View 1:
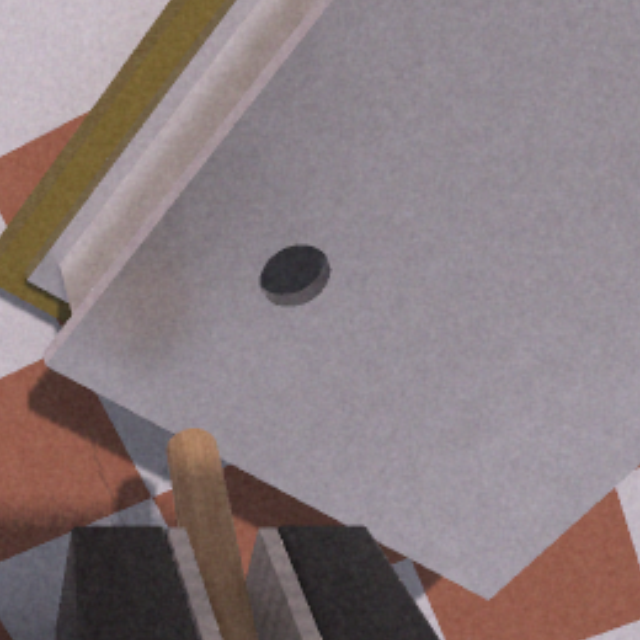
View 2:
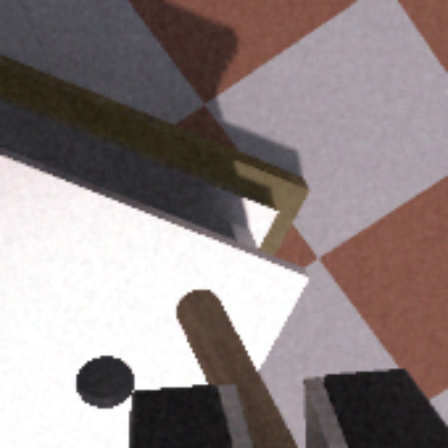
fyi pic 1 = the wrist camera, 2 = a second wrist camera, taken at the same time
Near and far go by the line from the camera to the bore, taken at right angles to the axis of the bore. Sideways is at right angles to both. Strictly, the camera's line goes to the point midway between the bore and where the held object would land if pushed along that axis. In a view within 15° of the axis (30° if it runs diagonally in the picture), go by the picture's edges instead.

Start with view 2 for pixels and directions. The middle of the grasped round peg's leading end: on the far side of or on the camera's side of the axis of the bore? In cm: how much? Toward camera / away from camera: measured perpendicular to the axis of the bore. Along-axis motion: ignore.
Camera's side, 1.22 cm

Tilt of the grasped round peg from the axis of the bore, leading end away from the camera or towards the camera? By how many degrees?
Towards, 4°

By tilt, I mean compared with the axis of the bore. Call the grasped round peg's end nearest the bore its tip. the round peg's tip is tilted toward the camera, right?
yes

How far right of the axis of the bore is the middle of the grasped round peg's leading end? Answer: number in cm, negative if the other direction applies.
1.19

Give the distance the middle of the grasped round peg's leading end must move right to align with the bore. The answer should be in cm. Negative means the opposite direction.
-1.19

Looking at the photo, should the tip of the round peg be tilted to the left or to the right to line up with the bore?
To the right.

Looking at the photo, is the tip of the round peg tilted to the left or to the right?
To the left.
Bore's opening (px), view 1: (295, 276)
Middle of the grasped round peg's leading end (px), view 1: (191, 450)
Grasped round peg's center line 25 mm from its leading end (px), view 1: (218, 597)
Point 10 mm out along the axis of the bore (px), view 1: (319, 326)
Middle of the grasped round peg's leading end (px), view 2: (198, 309)
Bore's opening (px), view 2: (105, 382)
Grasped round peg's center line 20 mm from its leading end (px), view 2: (250, 412)
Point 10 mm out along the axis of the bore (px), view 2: (113, 427)
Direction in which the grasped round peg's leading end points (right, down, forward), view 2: [-0.11, -0.37, 0.92]
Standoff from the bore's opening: 1.08 cm
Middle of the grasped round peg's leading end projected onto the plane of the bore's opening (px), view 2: (184, 265)
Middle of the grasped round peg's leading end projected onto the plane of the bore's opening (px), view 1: (172, 392)

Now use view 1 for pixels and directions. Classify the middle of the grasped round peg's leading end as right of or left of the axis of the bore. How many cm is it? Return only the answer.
Left, 1.54 cm

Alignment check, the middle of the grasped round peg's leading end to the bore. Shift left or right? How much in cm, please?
Right, 1.54 cm

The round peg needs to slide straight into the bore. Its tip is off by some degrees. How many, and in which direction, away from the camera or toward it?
5 degrees, away from the camera.

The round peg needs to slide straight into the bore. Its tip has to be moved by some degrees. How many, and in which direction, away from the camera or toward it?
5 degrees, toward the camera.
